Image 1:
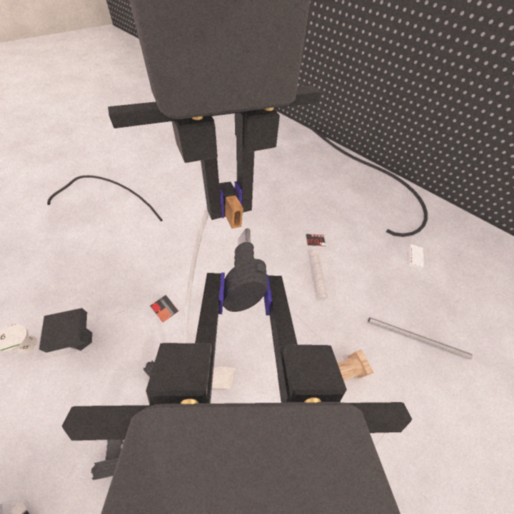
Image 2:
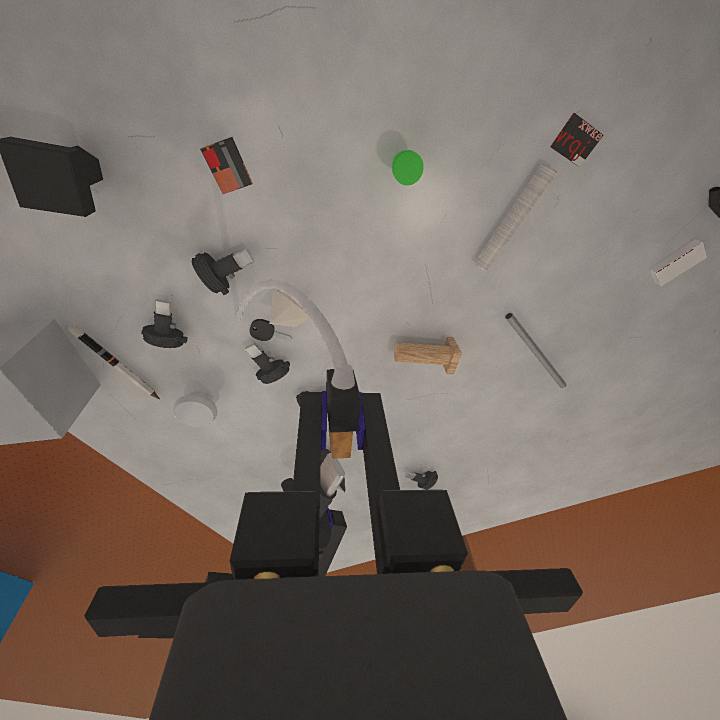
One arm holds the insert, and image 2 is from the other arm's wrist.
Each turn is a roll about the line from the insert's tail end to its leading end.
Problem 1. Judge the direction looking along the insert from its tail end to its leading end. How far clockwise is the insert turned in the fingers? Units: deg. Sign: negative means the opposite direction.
23
